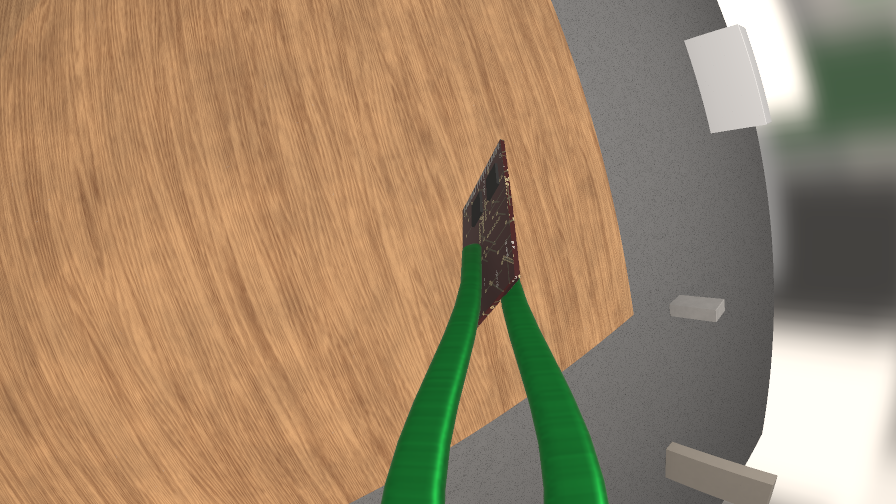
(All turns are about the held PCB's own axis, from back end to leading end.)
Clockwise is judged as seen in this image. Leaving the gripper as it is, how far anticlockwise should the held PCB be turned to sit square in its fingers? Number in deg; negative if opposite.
25
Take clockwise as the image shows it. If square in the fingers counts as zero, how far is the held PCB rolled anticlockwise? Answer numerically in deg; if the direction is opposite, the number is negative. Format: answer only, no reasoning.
-25
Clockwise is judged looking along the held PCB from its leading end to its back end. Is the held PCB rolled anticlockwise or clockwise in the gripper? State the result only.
anticlockwise
